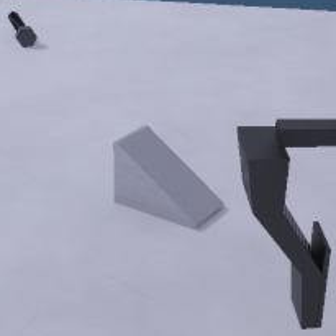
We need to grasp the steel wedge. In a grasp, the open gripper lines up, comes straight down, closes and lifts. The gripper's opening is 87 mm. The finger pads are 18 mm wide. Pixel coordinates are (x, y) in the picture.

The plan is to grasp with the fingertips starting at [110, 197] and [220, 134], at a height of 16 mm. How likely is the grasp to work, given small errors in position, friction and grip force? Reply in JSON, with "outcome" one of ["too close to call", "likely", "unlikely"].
{"outcome": "likely"}
